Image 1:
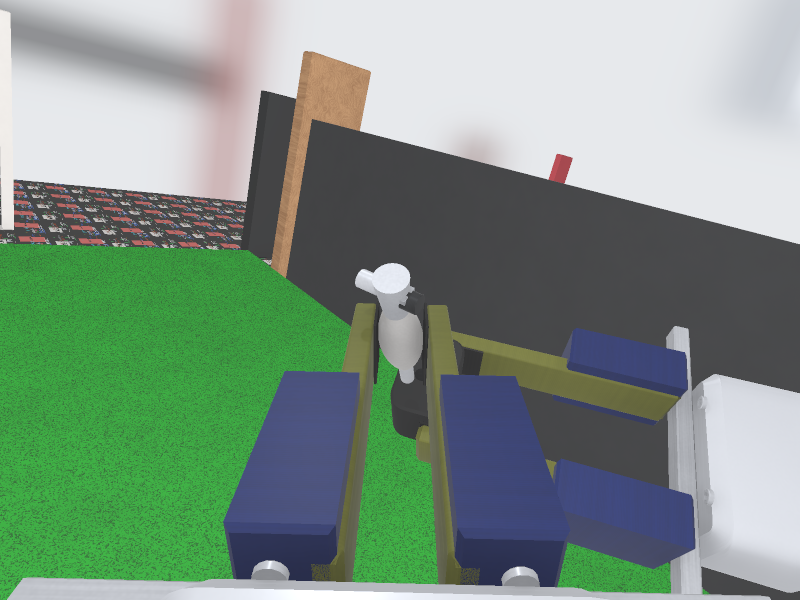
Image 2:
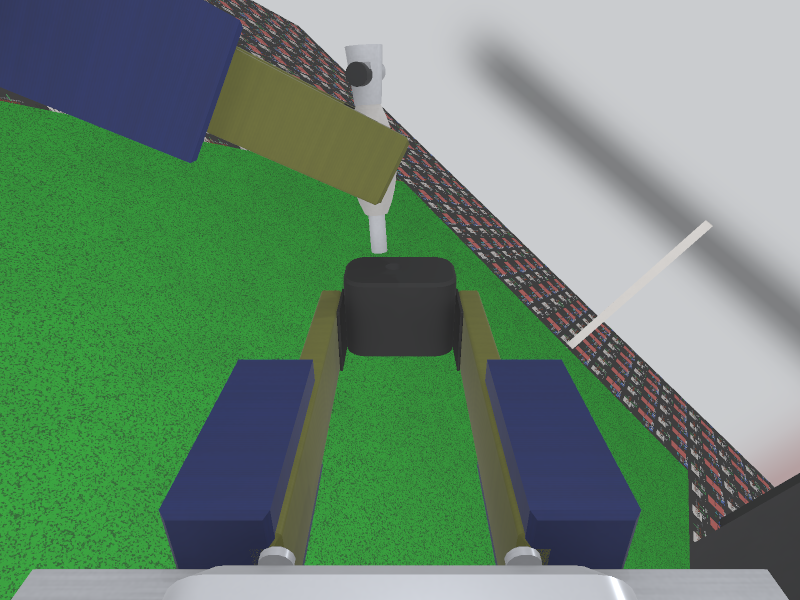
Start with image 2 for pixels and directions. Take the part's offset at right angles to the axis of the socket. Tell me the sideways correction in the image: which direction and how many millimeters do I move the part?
Right, 4.4 mm
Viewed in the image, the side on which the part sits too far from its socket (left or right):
Left
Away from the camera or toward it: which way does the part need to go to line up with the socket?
toward
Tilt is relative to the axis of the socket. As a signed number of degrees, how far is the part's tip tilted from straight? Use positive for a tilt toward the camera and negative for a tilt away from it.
+3°
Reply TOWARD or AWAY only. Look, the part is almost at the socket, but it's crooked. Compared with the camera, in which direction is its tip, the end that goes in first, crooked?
TOWARD
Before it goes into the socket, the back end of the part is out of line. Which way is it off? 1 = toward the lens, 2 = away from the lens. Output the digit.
2
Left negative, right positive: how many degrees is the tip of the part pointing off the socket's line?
3°
